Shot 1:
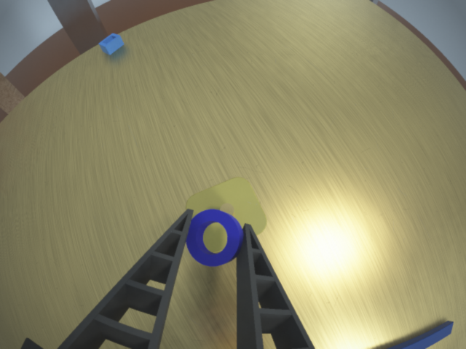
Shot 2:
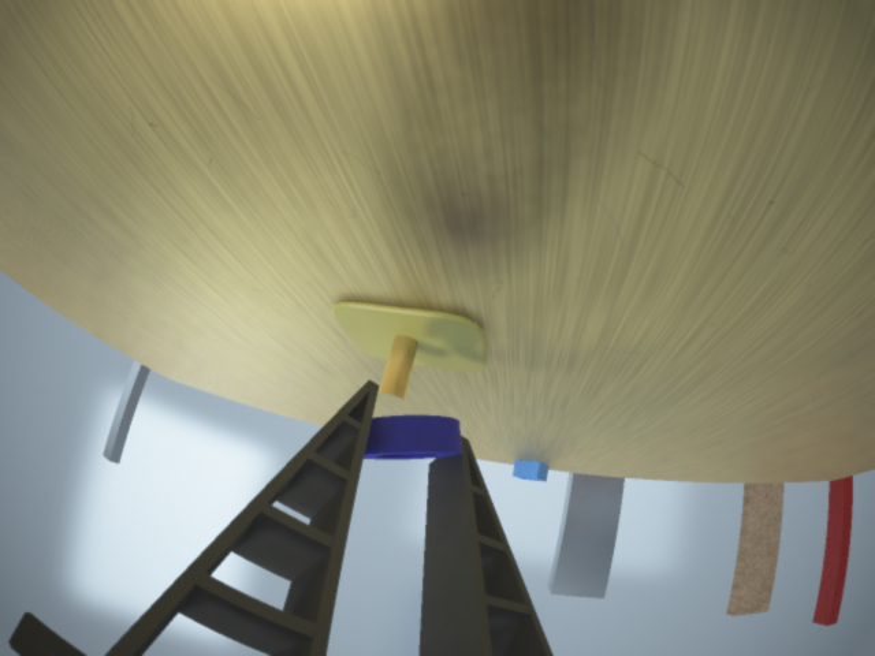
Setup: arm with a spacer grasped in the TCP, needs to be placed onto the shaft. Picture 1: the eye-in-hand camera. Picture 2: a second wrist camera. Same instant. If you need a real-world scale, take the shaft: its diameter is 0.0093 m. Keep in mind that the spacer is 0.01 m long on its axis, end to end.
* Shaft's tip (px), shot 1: [226, 210]
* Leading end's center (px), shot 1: [217, 237]
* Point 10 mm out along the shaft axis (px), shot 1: [226, 207]
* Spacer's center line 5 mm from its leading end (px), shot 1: [214, 237]
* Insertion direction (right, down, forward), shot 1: [0.03, 0.35, 0.94]
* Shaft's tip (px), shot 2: [391, 397]
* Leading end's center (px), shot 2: [406, 424]
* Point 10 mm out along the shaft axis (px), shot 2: [384, 424]
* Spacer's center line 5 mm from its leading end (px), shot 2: [407, 440]
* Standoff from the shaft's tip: 10.8 mm
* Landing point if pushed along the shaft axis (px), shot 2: [414, 390]
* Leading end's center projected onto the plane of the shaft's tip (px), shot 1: [219, 238]
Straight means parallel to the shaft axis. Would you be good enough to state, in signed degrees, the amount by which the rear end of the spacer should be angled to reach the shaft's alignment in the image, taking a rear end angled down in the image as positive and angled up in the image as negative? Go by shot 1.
-2.1°
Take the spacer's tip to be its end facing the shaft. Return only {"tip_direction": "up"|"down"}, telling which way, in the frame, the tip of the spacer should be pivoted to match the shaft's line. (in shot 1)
{"tip_direction": "down"}
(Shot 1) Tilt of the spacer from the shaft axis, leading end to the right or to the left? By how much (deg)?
Right, 15.3 degrees
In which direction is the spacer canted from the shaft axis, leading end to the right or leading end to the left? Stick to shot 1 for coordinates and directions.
Right
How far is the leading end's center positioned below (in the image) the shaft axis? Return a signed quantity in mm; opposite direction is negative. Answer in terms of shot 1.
18.9
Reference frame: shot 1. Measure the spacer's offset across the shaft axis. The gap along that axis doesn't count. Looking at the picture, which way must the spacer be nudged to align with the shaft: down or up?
Up
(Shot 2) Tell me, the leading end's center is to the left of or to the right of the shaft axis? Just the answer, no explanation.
Right
